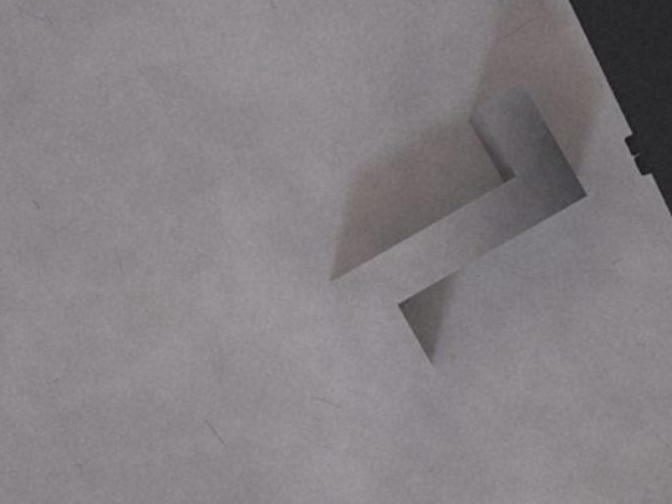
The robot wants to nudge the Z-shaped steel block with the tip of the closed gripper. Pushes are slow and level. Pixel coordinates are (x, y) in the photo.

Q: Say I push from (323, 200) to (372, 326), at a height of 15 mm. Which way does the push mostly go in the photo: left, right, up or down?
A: down

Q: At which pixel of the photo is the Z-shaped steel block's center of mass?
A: (453, 241)

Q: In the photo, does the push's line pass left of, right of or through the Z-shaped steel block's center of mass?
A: Left of it

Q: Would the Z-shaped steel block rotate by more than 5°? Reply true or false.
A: true
